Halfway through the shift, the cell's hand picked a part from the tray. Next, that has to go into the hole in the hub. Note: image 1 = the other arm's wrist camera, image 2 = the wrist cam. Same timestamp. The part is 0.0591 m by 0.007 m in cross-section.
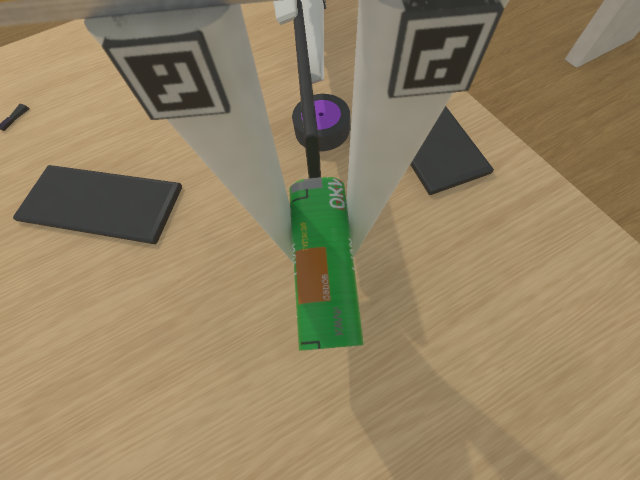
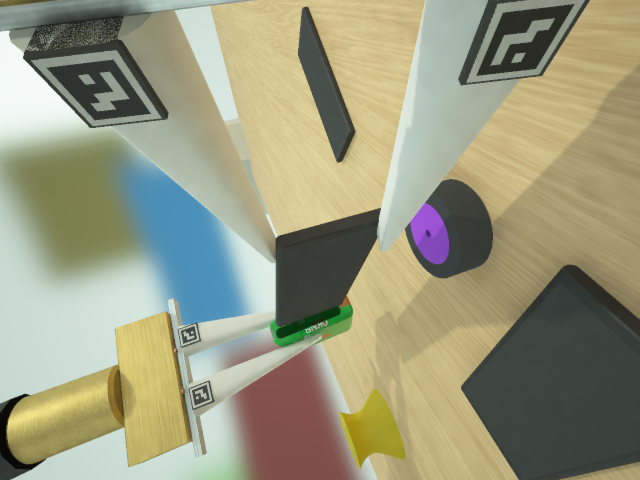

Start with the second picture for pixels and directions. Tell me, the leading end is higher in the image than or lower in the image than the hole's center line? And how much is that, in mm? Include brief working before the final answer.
Leading end at (309, 312), hole at (308, 321)
Gap along the axis ≈ 21.5 mm
Pushed straight in, it lands at (312, 317)
Its miss has a component of 4.3 px up in the image
Scale that way ≈ 1.12 px/mm
Offset = 4.3 / 1.12 = 3.8 mm
=> 3.8 mm higher
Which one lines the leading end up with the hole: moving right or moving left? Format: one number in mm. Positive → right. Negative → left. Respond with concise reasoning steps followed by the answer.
Leading end at (309, 312), hole at (308, 321)
Gap along the axis ≈ 21.5 mm
Pushed straight in, it lands at (312, 317)
Its miss has a component of 3.4 px right
Scale that way ≈ 1.11 px/mm
Offset = 3.4 / 1.11 = 3.1 mm
=> -3.1
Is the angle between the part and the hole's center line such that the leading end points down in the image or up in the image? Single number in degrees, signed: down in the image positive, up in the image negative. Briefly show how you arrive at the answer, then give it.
Leading end at (309, 312)
50 mm back along its center line: (316, 290)
If it were straight, that would be at (303, 296)
The difference has a component of 6.0 px up in the image
At about 1.39 px/mm, that's 6.0 / 1.39 = 4.3 mm
Its rear end leans asin(4.3 / 50) = 5° that way, so its leading end points down in the image
=> 5
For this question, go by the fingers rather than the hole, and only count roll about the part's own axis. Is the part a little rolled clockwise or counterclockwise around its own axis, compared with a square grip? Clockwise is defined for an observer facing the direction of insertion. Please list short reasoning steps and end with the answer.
Across its leading end, its midline runs from (277, 323) to (340, 301)
Square in the fingers, that would run from (275, 313) to (343, 310)
So it's rolled about 17° counterclockwise
=> counterclockwise
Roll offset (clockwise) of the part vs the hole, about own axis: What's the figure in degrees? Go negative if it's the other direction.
0
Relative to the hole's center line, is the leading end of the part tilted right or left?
left
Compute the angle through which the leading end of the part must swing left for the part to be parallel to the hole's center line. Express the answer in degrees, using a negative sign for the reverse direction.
-11
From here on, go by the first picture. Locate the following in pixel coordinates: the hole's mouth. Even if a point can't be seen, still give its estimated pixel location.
(322, 208)
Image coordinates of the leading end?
(314, 176)
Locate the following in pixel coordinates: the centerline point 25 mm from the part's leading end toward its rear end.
(311, 144)
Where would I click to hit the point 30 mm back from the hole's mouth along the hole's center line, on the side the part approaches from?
(317, 158)
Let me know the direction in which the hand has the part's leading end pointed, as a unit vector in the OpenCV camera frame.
[0.09, 0.86, -0.50]
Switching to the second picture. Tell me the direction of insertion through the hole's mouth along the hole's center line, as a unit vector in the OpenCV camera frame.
[0.07, 0.43, 0.90]
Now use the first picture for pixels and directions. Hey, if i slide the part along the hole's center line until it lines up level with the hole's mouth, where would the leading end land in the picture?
(318, 212)
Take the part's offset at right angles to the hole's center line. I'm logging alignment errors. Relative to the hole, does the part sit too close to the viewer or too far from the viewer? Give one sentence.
It sits too far from the viewer.
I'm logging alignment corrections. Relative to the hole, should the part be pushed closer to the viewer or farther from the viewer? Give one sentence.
It should be pushed closer to the viewer.
